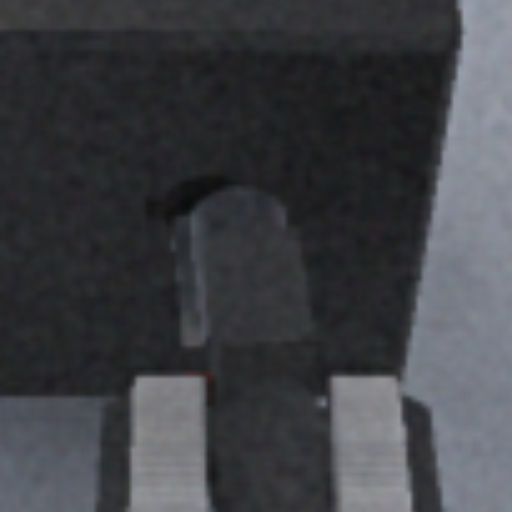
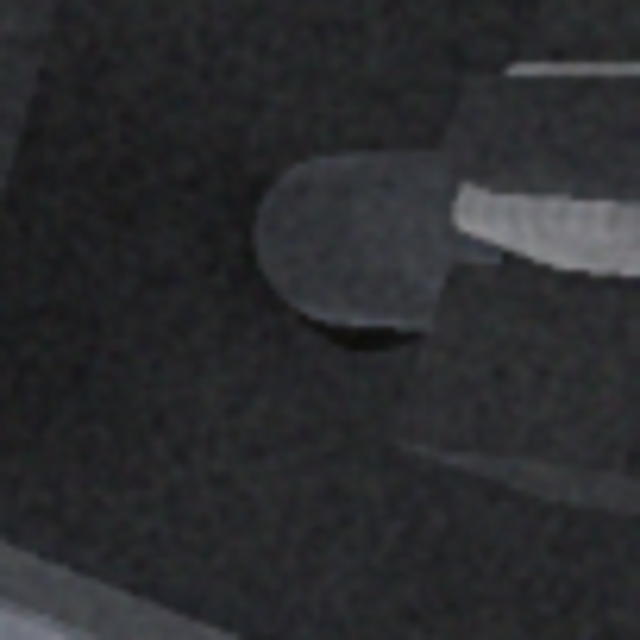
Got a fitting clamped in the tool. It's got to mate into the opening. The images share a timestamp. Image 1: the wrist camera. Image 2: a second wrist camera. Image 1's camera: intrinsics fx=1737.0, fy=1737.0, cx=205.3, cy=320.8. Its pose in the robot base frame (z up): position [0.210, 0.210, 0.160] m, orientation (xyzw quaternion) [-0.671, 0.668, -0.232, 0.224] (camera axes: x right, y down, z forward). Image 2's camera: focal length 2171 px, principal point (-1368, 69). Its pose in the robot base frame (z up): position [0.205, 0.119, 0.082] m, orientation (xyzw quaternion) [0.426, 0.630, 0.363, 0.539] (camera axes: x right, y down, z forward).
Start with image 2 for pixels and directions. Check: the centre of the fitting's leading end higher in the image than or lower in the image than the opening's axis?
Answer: higher

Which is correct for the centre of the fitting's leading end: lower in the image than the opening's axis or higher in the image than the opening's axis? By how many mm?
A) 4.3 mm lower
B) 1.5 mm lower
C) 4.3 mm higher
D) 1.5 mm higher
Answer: D

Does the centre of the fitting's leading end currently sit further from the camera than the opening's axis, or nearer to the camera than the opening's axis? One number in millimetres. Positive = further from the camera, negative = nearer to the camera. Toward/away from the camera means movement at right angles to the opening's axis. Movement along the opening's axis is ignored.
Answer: -2.0

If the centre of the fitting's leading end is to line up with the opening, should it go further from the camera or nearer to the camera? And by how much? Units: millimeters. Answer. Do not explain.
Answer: further, 2.0 mm

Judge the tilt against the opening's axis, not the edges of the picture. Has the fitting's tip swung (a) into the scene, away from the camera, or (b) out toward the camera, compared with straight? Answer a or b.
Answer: a

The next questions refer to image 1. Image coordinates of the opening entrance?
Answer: (210, 209)

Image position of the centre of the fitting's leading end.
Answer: (236, 221)

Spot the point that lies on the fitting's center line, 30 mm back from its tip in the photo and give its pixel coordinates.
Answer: (268, 476)

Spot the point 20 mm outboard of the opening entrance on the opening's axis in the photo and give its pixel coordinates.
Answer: (210, 387)

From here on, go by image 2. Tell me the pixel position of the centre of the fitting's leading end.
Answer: (337, 239)

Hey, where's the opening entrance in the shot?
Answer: (361, 266)

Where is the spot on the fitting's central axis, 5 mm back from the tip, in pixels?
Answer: (410, 240)

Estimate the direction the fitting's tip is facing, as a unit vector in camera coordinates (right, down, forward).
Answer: [0.05, 0.07, 1.00]

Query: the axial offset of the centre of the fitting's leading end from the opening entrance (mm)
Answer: 1.0 mm

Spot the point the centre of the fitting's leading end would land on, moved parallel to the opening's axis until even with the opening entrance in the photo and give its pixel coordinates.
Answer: (321, 240)

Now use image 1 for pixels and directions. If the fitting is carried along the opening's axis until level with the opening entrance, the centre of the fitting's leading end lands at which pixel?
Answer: (236, 213)

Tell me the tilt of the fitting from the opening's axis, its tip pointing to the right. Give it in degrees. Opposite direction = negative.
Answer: -4

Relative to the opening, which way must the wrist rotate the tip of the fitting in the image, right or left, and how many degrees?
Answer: Right, 4 degrees
